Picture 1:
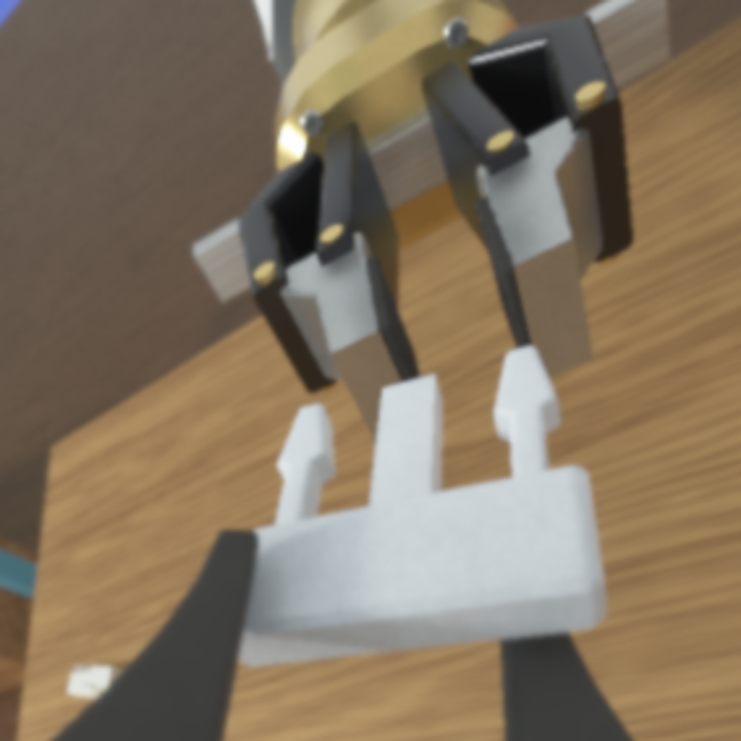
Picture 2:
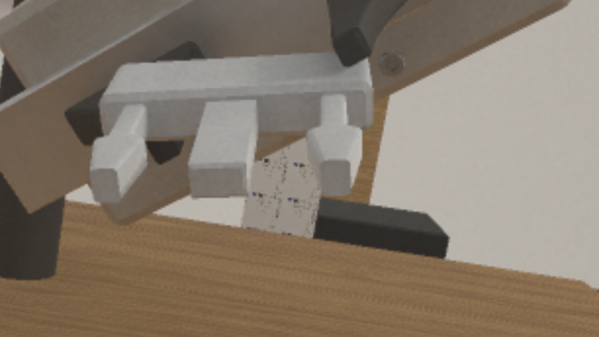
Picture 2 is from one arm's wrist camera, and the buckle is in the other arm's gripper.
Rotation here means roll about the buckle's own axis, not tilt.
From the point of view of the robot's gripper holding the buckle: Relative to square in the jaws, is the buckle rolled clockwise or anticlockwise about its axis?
Anticlockwise
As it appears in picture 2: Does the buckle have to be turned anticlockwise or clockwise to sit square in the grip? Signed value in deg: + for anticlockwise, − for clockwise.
25
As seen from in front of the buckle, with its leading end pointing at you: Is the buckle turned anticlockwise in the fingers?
No
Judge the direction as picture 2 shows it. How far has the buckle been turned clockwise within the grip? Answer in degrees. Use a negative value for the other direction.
25
